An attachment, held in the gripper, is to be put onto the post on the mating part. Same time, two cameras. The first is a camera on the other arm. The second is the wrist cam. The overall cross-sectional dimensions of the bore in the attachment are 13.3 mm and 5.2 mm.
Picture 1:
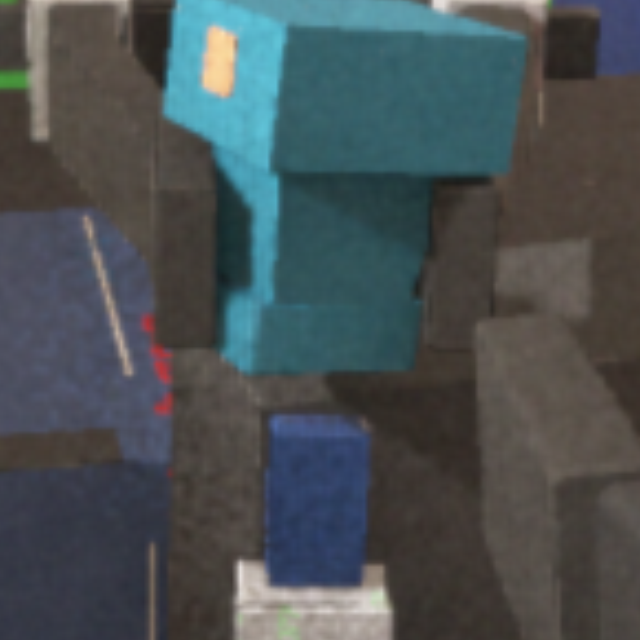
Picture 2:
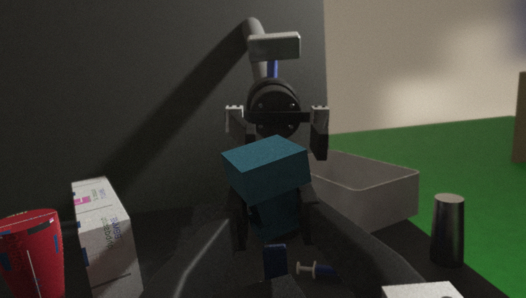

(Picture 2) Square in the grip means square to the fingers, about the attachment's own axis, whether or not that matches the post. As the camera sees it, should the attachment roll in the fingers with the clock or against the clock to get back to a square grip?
with the clock
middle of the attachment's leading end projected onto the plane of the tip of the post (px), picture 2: (278, 244)
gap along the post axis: 10.1 mm
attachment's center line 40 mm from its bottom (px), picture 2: (263, 160)
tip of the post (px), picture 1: (319, 419)
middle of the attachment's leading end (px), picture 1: (304, 353)
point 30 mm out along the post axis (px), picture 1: (327, 206)
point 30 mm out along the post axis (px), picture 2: (269, 193)
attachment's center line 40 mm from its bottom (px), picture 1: (343, 47)
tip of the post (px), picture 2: (273, 245)

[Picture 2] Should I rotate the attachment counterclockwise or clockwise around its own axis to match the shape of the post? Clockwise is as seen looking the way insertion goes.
clockwise

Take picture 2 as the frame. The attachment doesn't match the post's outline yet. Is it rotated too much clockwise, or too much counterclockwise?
It's rotated too much counterclockwise.
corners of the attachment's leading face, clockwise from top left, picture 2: (250, 228), (289, 212), (303, 225), (262, 244)
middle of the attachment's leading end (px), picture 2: (276, 227)
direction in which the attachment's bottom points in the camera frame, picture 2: [0.18, 0.92, 0.36]

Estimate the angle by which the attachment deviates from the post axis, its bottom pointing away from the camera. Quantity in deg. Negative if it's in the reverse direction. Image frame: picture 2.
+9

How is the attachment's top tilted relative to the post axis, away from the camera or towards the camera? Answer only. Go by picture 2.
towards
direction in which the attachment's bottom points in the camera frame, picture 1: [-0.11, 0.97, 0.20]
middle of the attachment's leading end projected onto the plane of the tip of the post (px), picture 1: (301, 423)

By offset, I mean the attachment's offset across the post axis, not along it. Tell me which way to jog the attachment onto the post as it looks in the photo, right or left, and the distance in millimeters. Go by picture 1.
Right, 2.3 millimeters
